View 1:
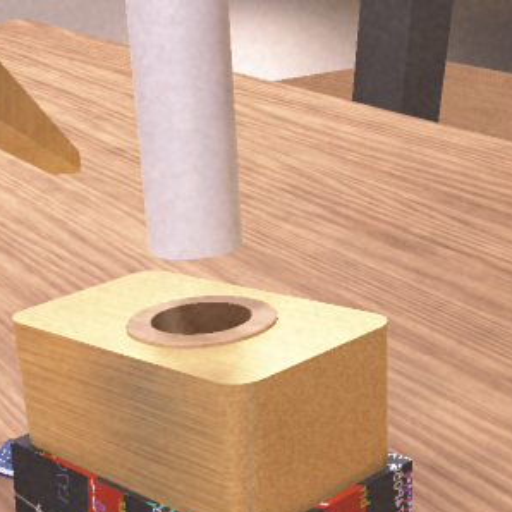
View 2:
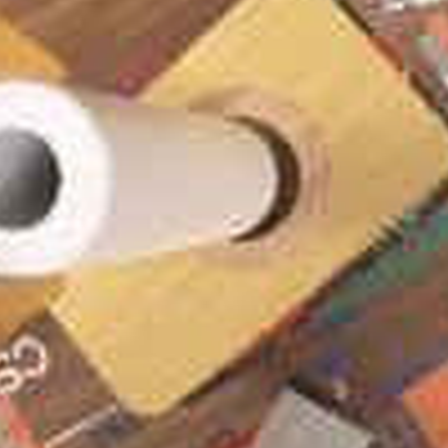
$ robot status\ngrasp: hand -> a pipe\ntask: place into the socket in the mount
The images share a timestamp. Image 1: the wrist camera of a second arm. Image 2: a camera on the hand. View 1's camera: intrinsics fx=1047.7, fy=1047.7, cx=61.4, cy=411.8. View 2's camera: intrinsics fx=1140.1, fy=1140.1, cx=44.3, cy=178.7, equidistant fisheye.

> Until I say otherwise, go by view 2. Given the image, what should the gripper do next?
It's lined up and straight, so slide it straight in.
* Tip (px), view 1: (195, 246)
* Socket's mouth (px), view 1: (200, 317)
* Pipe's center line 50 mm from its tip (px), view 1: (180, 51)
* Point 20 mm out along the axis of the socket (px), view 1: (195, 246)
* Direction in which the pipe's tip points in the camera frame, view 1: [0.12, 0.92, 0.38]
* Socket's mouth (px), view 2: (239, 179)
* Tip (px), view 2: (218, 179)
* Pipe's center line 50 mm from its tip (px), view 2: (144, 179)
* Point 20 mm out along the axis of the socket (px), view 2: (218, 179)
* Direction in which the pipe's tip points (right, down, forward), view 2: [0.39, 0.00, 0.92]
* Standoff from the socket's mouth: 20.0 mm
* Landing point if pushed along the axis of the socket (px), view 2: (239, 179)
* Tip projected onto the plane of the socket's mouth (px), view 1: (200, 317)
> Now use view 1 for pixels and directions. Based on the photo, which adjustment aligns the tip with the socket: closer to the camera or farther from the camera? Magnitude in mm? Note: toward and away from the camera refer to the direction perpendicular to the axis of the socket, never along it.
0.0 mm
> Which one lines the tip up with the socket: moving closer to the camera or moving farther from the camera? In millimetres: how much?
0.0 mm
